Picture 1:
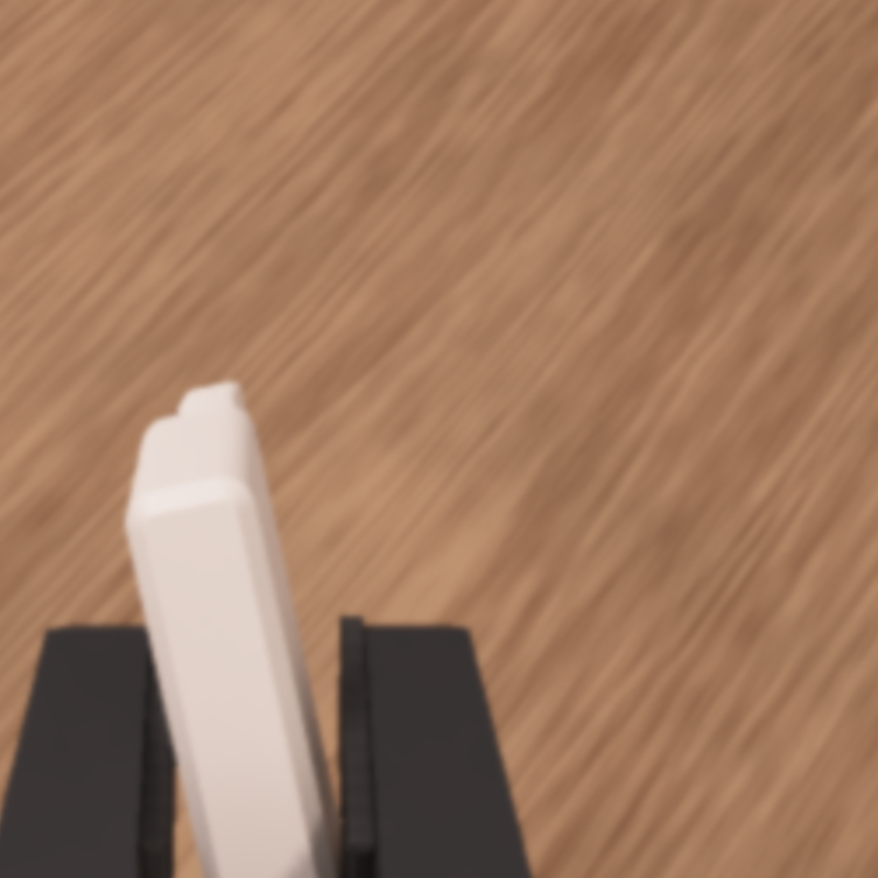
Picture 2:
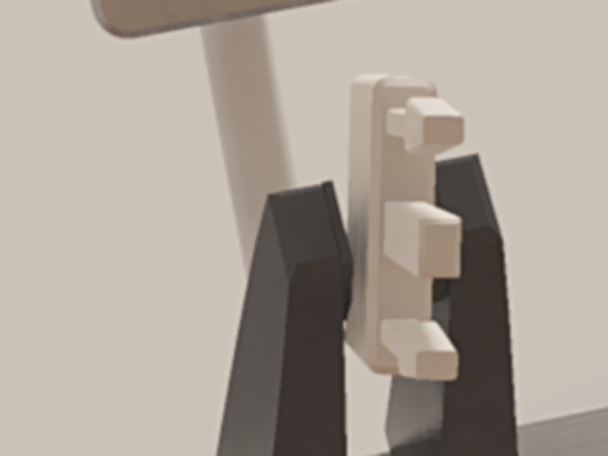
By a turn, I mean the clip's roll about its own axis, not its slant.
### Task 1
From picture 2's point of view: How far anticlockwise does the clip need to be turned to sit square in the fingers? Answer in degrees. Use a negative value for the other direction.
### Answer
12
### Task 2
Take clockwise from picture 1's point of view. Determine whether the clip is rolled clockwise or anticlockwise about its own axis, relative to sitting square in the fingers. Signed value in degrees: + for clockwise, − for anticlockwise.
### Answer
-12
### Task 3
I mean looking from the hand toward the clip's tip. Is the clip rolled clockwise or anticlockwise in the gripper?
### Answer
Anticlockwise
